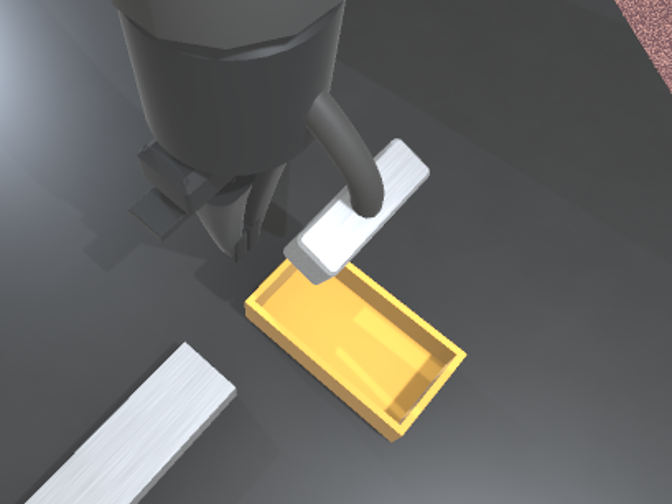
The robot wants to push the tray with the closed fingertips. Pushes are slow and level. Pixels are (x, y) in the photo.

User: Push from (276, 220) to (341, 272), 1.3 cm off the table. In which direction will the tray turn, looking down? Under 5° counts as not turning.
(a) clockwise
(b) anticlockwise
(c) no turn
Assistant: a

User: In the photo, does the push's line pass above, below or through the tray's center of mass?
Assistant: Above it

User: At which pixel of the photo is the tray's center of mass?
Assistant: (349, 336)

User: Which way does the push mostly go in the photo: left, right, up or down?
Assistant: right
